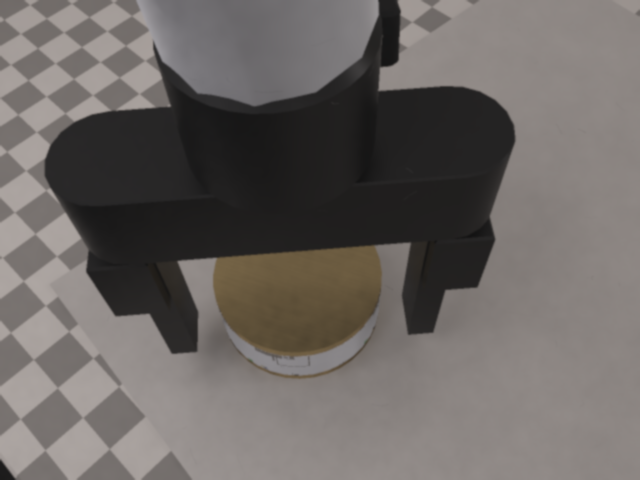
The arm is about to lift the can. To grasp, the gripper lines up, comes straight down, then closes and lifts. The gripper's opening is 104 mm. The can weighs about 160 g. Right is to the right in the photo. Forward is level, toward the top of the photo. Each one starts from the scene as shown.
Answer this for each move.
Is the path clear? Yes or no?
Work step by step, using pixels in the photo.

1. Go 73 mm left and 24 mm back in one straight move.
Path of the gripper's tip: (301, 324) to (151, 370)
Height above the table: 21 mm to 21 mm
After 13 mm, a finger hits the can at (377, 303).
Answer: No

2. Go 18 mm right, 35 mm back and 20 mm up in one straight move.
Path of the gripper's tip: (301, 324) to (338, 376)
Height above the table: 21 mm to 42 mm
Nothing is in the way.
Answer: Yes

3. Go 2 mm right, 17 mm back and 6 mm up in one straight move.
Path of the gripper's tip: (301, 324) to (304, 350)
Height above the table: 21 mm to 27 mm
Nothing is in the way.
Answer: Yes

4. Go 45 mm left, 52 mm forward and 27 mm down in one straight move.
Path of the gripper's tip: (301, 324) to (228, 263)
Height above the table: 21 mm to -6 mm
After 18 mm, a finger hits the can at (381, 272).
Answer: No

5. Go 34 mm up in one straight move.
Path of the gripper's tip: (301, 324) to (298, 292)
Height above the table: 21 mm to 56 mm
Nothing is in the way.
Answer: Yes
